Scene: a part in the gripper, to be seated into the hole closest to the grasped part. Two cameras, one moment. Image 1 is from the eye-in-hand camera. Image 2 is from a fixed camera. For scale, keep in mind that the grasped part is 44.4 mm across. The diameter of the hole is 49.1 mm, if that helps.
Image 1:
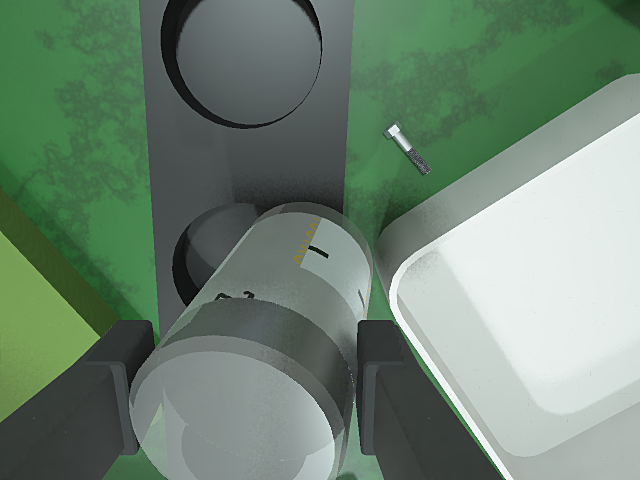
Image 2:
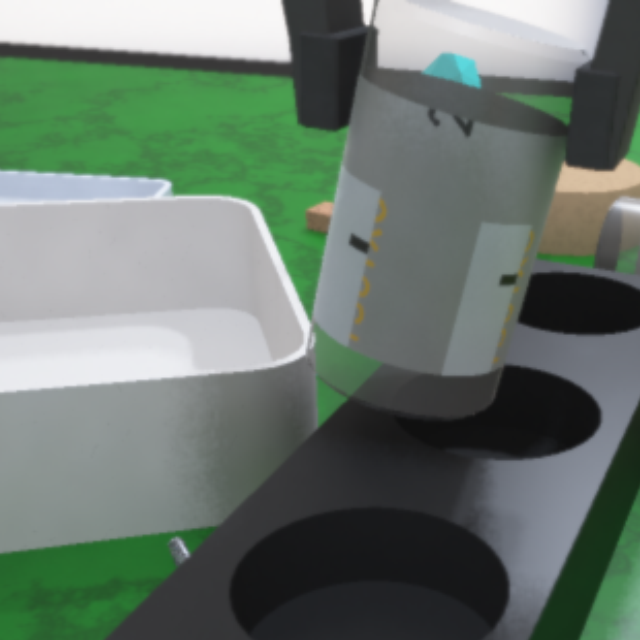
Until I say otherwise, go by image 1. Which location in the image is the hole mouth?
(243, 271)
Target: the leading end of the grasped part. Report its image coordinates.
(307, 262)
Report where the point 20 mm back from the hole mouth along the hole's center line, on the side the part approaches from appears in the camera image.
(235, 294)
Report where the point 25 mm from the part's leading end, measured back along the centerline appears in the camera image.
(291, 300)
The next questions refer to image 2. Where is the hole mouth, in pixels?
(497, 407)
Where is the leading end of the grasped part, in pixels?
(399, 378)
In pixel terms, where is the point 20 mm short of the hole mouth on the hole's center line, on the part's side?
(502, 327)
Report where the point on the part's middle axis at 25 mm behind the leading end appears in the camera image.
(424, 276)
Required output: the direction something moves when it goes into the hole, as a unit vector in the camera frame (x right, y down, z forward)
[-0.05, 0.85, 0.53]
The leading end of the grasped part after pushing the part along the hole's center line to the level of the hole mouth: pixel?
(399, 401)
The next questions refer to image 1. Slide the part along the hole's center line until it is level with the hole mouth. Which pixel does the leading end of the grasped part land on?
(307, 257)
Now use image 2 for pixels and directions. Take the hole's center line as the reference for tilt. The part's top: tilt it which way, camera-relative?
Toward the camera.
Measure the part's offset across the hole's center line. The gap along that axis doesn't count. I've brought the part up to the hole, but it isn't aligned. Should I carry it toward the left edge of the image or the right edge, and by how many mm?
The right edge, 22.8 mm
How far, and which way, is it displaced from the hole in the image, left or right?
22.8 mm left
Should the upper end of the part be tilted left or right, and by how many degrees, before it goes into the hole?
Left, 12 degrees
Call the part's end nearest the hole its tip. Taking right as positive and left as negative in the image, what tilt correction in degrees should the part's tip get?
12°
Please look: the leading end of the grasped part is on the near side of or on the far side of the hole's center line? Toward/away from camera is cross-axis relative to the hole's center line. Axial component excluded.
far side
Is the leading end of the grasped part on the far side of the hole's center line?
yes
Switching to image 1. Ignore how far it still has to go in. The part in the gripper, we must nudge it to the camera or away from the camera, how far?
Away from the camera, 9.4 mm.
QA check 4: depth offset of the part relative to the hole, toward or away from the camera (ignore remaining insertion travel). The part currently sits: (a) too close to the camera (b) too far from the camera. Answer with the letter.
a
